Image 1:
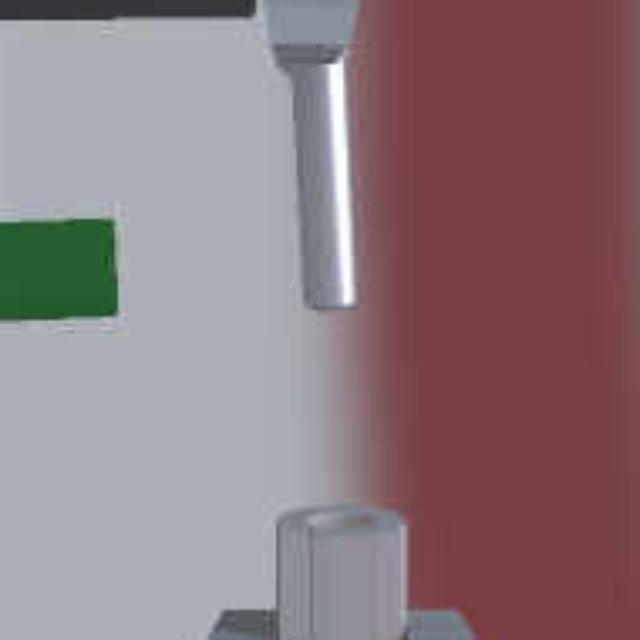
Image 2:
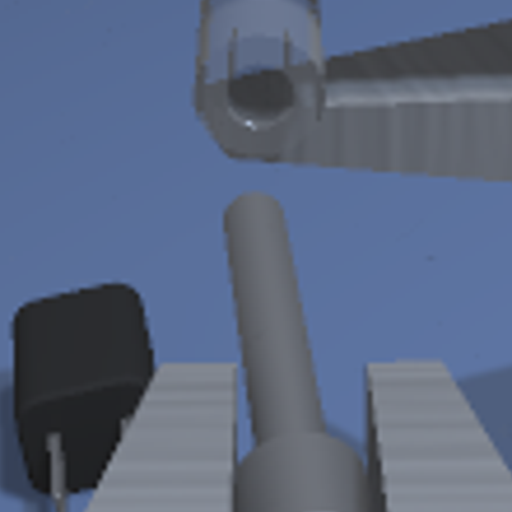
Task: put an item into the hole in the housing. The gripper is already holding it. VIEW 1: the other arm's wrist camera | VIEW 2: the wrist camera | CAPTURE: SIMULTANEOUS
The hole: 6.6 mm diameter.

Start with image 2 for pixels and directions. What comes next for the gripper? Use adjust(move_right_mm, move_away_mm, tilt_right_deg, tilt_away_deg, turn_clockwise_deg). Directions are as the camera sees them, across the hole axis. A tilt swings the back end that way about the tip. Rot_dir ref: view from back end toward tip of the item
adjust(0.5, -1.1, -6, -3, 0)
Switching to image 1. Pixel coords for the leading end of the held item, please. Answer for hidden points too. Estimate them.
(330, 307)
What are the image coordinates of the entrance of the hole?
(340, 520)
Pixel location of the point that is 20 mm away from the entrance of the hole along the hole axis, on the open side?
(340, 330)
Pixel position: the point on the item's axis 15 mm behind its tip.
(323, 165)
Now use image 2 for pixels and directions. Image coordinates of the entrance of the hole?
(259, 96)
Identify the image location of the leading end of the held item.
(253, 215)
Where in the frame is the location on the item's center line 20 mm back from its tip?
(275, 347)
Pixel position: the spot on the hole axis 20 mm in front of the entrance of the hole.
(258, 191)
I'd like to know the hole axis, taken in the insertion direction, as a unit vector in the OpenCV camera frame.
[-0.02, -0.30, 0.95]
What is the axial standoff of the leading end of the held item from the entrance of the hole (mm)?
22.3
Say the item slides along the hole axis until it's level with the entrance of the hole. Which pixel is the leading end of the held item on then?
(254, 106)
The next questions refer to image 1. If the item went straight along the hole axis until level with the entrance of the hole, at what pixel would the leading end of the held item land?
(330, 519)
